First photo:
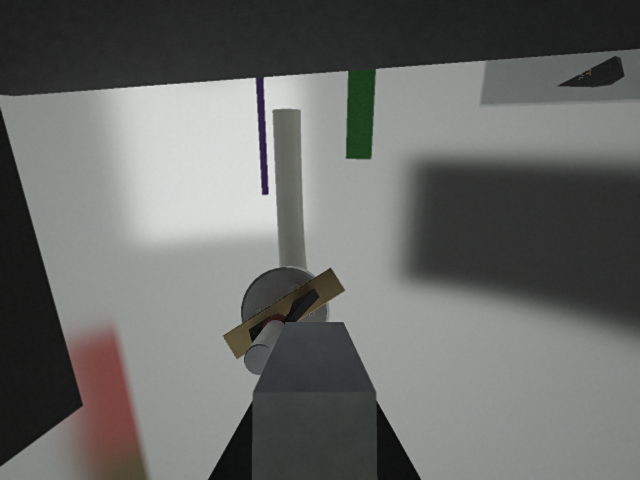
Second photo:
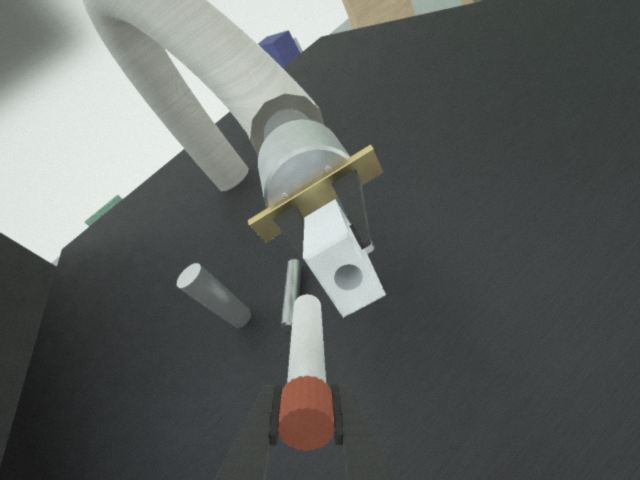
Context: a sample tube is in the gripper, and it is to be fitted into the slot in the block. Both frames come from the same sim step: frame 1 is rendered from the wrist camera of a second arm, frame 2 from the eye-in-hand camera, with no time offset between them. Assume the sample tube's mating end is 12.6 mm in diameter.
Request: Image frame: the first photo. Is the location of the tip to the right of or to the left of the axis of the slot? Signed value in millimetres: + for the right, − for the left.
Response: -23.4
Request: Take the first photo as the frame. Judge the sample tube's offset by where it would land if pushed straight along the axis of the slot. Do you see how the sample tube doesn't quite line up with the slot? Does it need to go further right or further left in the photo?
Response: It needs to go further right.
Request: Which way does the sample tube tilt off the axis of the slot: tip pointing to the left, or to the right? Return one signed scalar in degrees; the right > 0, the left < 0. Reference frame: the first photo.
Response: 0
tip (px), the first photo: (259, 360)
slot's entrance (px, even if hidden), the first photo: (317, 366)
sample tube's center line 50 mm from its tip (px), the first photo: (274, 332)
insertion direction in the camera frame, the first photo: [0.00, -0.05, -1.00]
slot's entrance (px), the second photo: (348, 277)
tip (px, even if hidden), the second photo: (307, 305)
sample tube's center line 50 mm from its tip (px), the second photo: (306, 385)
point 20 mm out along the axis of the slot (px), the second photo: (354, 299)
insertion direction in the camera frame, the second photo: [-0.02, -0.34, 0.94]
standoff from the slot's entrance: 0.1 mm
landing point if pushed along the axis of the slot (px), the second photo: (307, 305)
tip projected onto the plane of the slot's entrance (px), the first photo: (259, 360)
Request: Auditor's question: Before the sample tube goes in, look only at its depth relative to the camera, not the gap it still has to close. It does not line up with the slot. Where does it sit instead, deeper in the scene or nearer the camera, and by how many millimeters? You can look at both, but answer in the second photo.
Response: Deeper in the scene, 12.1 mm
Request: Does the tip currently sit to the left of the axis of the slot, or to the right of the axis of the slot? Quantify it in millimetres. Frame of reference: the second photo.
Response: left, 20.4 mm
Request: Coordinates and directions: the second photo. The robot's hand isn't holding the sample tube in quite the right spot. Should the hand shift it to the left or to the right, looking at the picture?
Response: It should shift it to the right.
